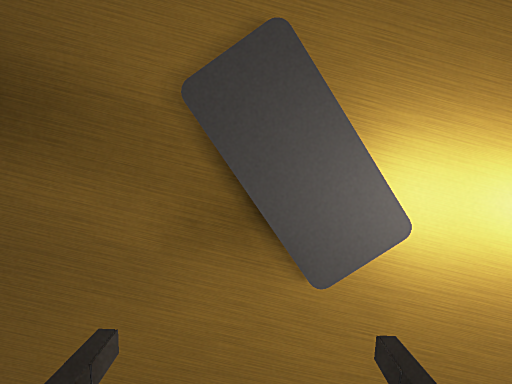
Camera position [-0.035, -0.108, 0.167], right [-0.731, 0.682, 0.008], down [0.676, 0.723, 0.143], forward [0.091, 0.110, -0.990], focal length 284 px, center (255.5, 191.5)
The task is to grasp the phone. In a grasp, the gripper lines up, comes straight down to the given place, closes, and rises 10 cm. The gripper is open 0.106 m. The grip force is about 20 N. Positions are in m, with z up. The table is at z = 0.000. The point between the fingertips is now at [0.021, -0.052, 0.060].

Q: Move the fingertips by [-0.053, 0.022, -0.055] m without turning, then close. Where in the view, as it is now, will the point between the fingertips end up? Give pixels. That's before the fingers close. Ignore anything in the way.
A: [339, 250]

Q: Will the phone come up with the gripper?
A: No.

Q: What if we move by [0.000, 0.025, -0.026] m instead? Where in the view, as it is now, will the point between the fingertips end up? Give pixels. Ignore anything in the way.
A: [281, 342]

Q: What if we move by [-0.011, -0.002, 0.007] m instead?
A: [264, 335]
